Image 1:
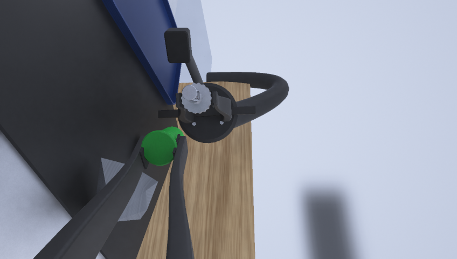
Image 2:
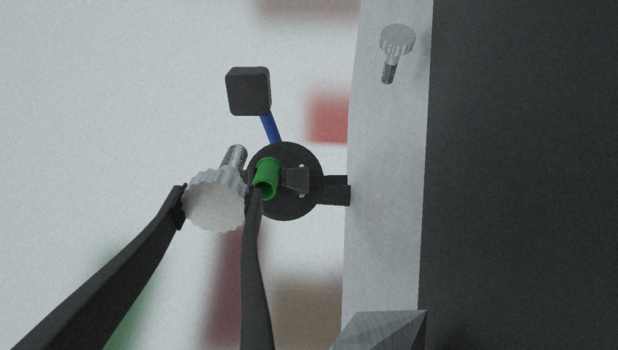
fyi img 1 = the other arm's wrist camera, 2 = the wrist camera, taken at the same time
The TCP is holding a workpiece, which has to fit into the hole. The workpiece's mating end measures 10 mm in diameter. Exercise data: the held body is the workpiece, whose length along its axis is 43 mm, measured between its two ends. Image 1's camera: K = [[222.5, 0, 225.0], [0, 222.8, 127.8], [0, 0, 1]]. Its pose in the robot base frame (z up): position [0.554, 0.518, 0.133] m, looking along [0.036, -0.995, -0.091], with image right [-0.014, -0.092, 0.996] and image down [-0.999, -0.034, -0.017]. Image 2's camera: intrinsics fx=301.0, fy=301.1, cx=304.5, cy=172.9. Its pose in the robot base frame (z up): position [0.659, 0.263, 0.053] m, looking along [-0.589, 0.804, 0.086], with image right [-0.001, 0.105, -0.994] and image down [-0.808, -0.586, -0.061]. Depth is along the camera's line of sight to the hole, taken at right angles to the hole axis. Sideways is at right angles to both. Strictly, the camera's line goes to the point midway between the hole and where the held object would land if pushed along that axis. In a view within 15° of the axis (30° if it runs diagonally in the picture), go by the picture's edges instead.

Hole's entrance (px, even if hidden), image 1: [172, 138]
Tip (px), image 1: [189, 92]
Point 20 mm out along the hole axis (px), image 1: [179, 133]
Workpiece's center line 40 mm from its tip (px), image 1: [197, 98]
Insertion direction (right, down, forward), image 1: [0.00, 0.13, -0.99]
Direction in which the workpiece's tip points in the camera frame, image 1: [0.00, 0.04, -1.00]
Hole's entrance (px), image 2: [263, 189]
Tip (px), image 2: [237, 152]
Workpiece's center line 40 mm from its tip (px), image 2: [216, 203]
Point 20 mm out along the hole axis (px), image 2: [257, 209]
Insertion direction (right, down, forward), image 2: [0.02, -0.44, 0.90]
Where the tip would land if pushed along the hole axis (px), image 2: [242, 144]
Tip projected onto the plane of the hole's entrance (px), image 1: [186, 92]
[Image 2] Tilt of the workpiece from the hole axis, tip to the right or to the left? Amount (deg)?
Left, 2.7°
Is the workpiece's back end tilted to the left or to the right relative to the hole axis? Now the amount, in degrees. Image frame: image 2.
Right, 2.7°
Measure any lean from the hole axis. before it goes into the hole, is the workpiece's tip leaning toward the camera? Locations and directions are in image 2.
yes
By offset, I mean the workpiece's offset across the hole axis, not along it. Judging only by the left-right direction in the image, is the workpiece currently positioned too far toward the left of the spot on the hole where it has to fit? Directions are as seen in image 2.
Yes
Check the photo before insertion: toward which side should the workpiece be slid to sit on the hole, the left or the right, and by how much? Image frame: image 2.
The right, 19.2 mm
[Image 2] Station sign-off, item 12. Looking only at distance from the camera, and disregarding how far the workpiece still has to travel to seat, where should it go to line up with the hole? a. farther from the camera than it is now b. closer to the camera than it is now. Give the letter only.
a
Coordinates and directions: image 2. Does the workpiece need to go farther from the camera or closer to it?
Farther from the camera, by 21.0 mm.
